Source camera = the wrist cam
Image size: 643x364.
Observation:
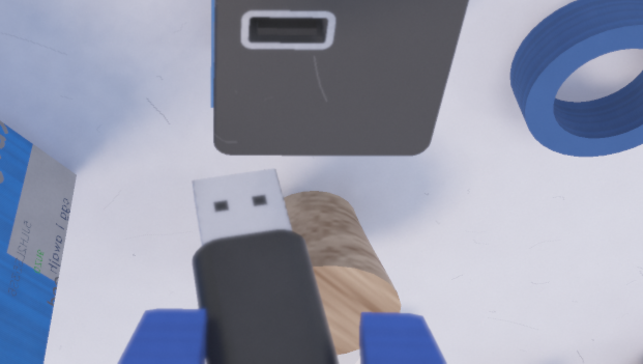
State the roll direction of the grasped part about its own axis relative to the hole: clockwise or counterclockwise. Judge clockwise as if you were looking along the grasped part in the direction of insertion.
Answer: Counterclockwise
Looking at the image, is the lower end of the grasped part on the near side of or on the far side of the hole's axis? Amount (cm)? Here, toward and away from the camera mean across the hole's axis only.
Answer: Far side, 0.71 cm
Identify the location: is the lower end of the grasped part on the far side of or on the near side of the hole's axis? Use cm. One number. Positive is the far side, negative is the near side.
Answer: 0.71
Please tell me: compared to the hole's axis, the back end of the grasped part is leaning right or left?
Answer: Right
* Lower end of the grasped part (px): (234, 183)
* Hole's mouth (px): (288, 30)
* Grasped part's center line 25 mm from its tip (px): (266, 336)
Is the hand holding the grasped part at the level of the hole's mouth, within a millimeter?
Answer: No
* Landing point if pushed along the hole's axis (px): (231, 68)
